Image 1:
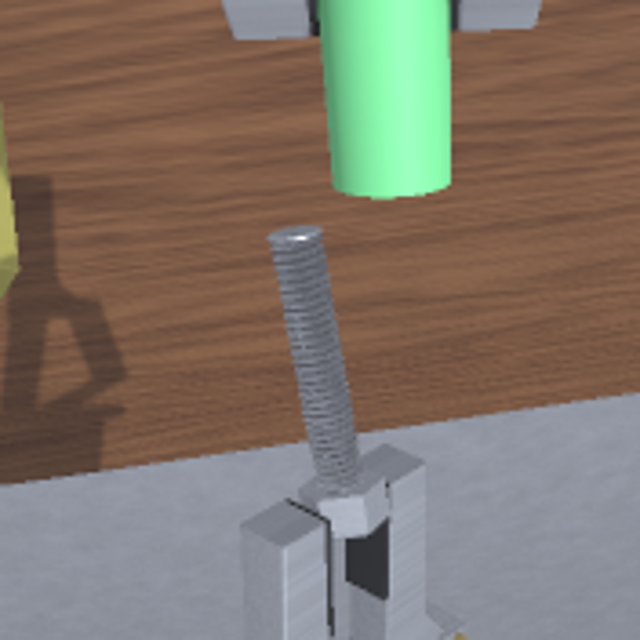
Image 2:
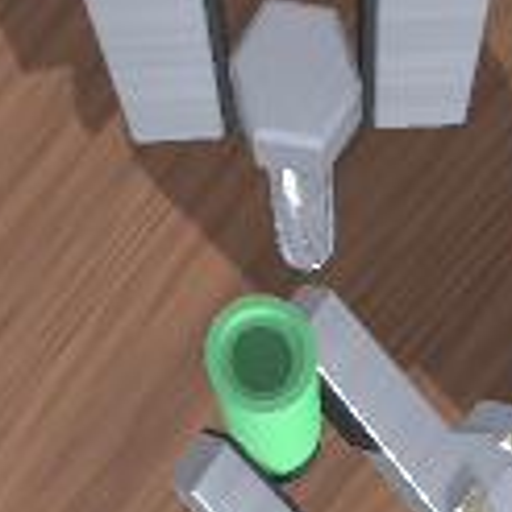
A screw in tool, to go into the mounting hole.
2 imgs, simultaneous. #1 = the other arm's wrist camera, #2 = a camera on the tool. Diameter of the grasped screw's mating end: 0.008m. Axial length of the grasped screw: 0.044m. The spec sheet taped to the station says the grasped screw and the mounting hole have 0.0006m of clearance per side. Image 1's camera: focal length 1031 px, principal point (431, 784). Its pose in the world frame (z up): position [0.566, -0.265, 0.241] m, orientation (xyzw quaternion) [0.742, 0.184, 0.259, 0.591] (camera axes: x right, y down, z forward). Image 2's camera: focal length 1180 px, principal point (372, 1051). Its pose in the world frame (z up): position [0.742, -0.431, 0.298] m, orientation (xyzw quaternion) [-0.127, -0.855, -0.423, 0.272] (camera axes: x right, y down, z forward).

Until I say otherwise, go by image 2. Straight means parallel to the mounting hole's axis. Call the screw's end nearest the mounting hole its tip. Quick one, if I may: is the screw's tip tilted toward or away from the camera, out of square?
Away
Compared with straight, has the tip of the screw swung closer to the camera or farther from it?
farther
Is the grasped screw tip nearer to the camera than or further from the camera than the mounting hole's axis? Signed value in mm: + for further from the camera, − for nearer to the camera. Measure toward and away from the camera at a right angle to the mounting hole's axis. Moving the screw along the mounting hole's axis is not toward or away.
12
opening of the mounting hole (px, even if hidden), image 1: (392, 181)
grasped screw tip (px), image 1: (294, 231)
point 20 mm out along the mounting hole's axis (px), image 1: (399, 334)
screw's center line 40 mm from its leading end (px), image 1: (344, 500)
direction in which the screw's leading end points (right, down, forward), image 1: [-0.12, -0.78, -0.62]
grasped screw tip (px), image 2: (305, 239)
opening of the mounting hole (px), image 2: (261, 354)
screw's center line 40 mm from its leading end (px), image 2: (296, 91)
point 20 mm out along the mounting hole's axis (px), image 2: (249, 288)
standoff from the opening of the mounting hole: 6 mm
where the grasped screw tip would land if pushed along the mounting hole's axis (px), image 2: (307, 261)
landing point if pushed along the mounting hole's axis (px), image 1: (289, 182)
